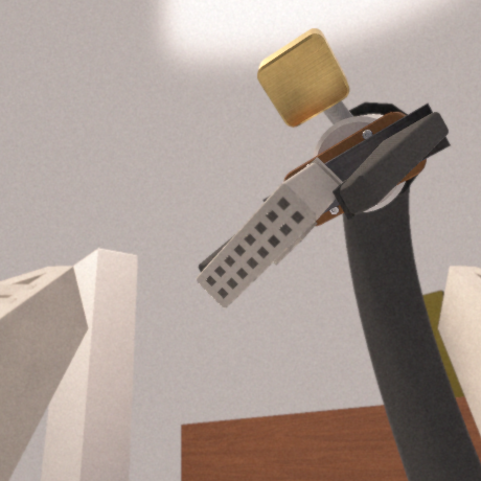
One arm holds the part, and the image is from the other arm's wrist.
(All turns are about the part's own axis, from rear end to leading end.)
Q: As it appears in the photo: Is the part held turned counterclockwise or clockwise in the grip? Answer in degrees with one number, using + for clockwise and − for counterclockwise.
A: -15.7
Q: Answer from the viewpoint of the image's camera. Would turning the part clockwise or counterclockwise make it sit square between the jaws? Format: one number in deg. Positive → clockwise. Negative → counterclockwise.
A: 15.7
